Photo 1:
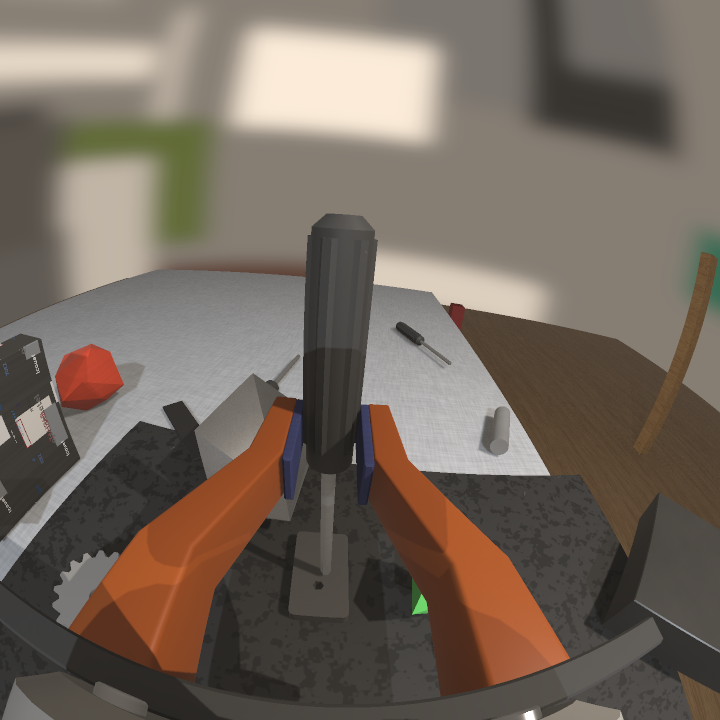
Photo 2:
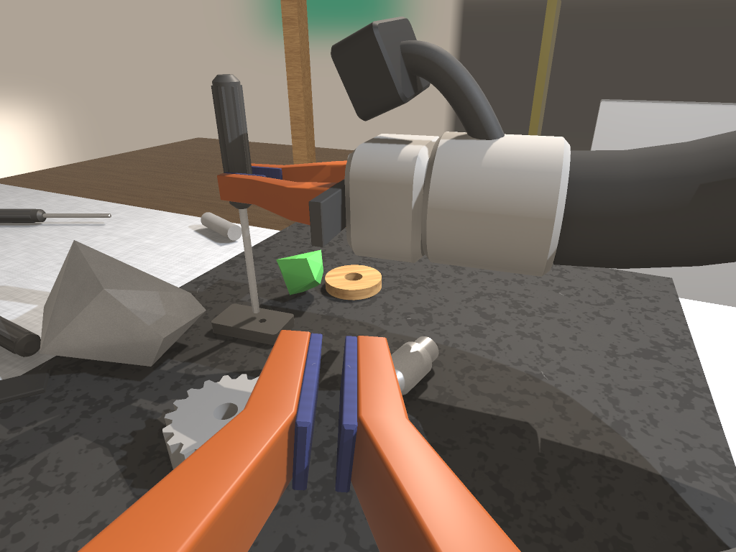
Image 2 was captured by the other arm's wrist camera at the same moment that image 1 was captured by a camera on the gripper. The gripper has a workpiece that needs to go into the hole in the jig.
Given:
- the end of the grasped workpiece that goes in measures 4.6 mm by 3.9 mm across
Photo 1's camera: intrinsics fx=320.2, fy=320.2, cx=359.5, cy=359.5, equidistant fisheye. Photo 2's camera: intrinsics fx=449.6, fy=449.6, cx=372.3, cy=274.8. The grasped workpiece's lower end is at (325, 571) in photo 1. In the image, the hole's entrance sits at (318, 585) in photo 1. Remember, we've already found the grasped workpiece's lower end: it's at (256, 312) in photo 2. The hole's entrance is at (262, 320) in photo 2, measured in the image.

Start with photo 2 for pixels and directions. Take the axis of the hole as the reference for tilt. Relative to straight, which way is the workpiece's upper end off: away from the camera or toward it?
Its upper end is off toward the camera.
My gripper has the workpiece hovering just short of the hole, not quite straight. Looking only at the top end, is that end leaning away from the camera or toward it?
Toward the camera.
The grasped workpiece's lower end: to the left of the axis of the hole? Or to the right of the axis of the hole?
Left
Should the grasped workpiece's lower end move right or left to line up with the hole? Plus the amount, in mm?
3.2 mm right
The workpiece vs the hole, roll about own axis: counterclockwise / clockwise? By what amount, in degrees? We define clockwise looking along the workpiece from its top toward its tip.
0 deg
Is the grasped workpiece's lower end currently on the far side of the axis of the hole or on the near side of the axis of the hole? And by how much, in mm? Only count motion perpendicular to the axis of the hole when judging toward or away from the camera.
6.0 mm to the far side
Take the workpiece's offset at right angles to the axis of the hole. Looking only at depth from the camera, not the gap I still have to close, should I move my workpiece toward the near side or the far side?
Toward the near side.
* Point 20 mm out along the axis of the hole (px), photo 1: (318, 565)
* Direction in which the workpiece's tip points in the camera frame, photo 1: [-0.09, 0.90, 0.42]
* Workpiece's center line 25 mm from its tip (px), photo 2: (251, 278)
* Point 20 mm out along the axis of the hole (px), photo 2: (259, 293)
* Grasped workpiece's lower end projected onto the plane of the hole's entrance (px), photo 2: (256, 316)
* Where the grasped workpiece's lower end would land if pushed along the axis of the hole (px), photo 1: (325, 574)
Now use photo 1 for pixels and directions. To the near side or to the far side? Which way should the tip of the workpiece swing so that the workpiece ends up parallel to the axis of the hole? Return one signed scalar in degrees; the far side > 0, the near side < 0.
-1
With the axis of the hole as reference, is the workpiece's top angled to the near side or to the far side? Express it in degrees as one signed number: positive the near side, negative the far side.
1
